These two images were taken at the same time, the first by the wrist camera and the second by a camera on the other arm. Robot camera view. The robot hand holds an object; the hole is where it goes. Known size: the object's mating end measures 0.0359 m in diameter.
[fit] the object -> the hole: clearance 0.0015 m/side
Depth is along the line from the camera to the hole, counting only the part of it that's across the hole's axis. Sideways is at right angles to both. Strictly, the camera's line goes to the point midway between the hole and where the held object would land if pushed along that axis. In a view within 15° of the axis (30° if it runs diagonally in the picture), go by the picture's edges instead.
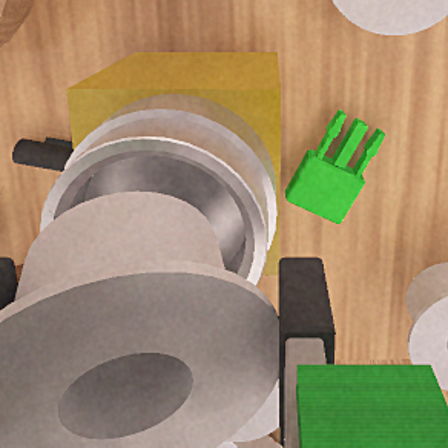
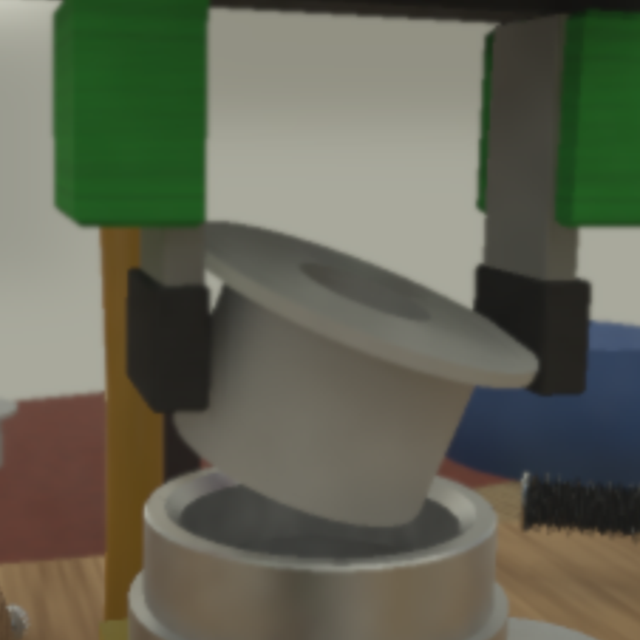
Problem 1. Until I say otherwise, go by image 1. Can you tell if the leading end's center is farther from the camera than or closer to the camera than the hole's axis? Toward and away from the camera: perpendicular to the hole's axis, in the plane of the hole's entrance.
Farther

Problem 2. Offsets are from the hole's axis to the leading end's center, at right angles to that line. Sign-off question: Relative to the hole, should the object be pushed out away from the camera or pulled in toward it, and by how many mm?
In toward the camera, 1.5 mm

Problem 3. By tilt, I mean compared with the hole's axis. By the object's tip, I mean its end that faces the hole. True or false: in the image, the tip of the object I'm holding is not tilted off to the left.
False

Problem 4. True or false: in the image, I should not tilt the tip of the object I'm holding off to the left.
True

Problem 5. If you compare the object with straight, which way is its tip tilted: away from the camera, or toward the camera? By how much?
Toward the camera, 2 degrees

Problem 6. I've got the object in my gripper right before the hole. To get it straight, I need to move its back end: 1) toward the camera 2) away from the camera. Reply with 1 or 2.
1
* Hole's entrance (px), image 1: (153, 244)
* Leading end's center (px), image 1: (127, 266)
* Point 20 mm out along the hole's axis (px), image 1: (121, 316)
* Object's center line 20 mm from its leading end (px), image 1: (128, 366)
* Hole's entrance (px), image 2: (319, 504)
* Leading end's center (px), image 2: (298, 456)
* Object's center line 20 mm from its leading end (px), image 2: (352, 323)
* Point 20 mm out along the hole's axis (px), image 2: (323, 361)
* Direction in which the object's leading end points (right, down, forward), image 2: [-0.35, 0.91, 0.22]
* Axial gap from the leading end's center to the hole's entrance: 7.0 mm
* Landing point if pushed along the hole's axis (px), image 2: (297, 506)
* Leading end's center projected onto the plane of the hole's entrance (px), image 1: (138, 245)
